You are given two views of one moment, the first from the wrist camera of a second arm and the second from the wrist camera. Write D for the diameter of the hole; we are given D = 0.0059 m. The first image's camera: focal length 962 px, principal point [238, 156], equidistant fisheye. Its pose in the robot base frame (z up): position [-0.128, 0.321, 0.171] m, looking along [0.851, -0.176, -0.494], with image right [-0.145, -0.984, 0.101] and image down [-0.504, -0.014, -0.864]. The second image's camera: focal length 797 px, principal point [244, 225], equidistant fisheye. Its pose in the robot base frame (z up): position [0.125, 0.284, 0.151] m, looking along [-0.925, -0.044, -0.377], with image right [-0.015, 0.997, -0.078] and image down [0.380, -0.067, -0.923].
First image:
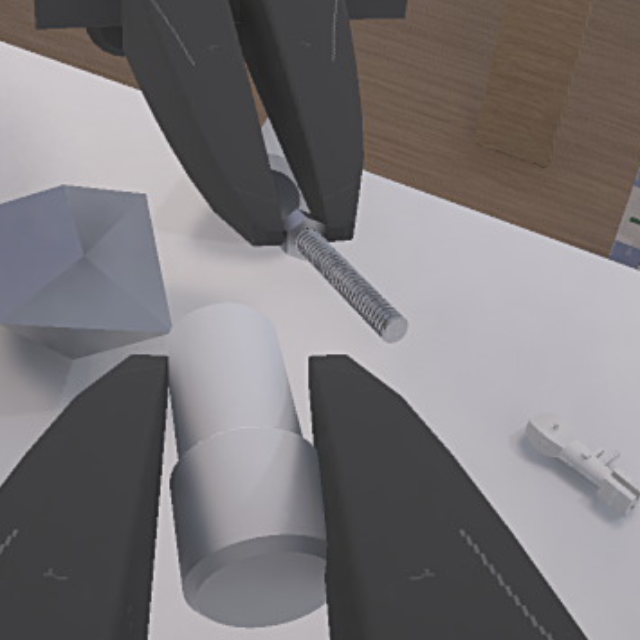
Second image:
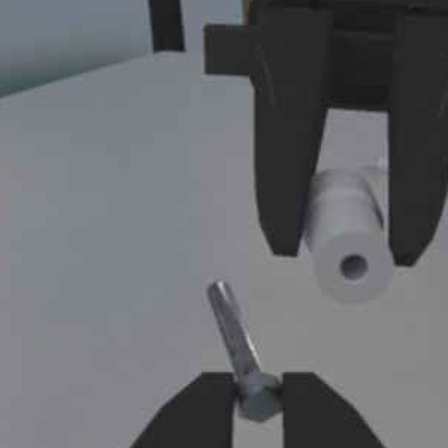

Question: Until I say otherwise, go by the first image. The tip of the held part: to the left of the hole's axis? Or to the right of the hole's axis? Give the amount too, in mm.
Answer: 26.0 mm right
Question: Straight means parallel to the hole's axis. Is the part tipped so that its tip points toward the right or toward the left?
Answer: Its tip points toward the right.
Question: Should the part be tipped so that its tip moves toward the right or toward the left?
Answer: Its tip should move toward the left.
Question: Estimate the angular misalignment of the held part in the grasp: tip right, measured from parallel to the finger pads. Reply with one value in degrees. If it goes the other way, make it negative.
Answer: +14
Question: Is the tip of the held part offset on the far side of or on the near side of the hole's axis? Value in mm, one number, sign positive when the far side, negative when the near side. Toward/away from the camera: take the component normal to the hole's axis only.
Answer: +11.1
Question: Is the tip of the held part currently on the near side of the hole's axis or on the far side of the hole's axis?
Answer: far side
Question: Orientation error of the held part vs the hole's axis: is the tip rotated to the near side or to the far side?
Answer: near side
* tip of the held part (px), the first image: [395, 331]
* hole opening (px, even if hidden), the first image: [221, 346]
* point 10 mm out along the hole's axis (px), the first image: [212, 301]
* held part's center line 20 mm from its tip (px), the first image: [337, 271]
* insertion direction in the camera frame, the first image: [0.14, 0.53, -0.83]
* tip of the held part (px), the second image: [218, 290]
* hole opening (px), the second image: [354, 268]
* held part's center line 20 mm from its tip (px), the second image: [240, 348]
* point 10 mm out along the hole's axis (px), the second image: [359, 289]
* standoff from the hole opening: 3.5 mm
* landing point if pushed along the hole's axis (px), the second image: [218, 283]
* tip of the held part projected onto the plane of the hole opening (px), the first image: [401, 346]
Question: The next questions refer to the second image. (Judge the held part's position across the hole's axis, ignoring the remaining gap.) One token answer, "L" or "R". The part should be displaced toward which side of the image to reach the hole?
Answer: R
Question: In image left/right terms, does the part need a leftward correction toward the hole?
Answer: No
